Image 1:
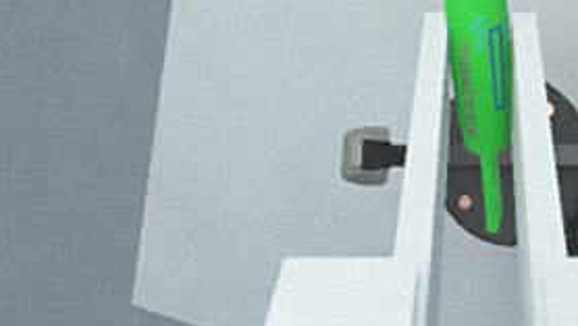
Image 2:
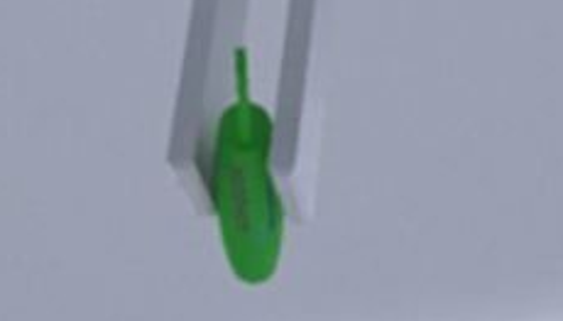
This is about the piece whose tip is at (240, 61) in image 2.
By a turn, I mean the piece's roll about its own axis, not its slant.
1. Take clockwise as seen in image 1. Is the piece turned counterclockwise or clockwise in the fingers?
Clockwise
